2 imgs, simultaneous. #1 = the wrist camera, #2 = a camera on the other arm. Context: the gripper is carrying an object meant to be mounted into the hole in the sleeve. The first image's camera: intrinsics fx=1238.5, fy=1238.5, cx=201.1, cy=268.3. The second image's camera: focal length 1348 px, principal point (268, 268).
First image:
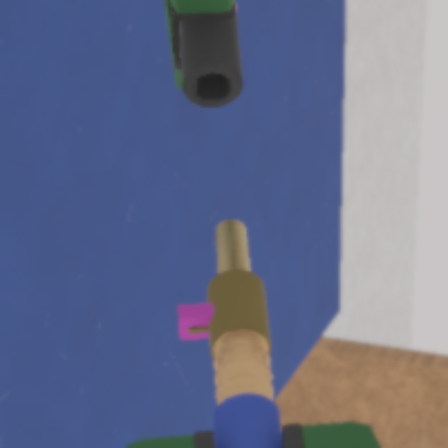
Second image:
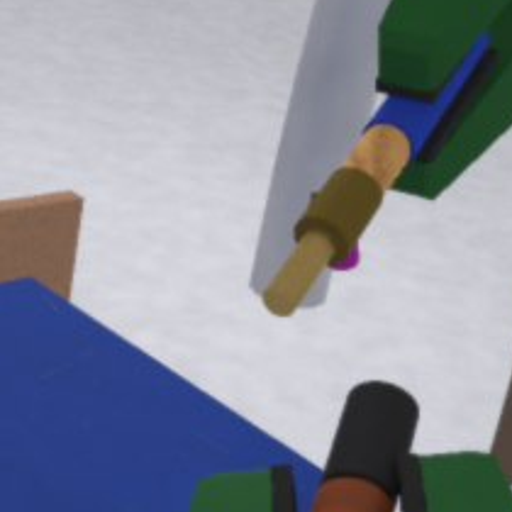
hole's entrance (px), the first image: (212, 88)
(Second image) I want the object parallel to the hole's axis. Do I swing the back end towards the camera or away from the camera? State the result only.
away
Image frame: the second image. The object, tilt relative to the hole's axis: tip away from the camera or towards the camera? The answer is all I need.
away
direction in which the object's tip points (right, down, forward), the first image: [-0.04, -0.66, 0.75]
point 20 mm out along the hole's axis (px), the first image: (220, 201)
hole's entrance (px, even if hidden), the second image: (383, 404)
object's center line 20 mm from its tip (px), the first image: (239, 333)
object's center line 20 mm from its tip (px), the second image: (346, 203)
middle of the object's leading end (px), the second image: (277, 304)
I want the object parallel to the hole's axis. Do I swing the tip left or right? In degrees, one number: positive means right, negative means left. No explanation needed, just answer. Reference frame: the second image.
10
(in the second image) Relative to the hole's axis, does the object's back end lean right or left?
right
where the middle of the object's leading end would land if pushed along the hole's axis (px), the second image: (248, 377)
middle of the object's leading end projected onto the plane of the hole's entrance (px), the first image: (225, 165)
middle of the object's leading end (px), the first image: (230, 230)
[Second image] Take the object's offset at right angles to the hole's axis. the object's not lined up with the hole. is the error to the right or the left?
to the left
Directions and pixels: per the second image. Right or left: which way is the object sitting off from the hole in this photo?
left
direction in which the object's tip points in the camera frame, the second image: [-0.44, 0.61, -0.66]
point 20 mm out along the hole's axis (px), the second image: (418, 283)
